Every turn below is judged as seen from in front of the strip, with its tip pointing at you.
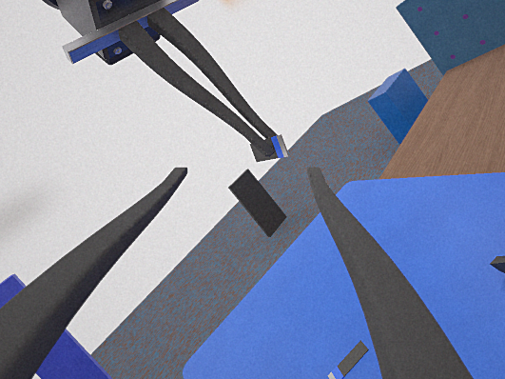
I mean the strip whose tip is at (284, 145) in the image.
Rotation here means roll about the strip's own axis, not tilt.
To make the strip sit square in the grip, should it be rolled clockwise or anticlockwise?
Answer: anticlockwise
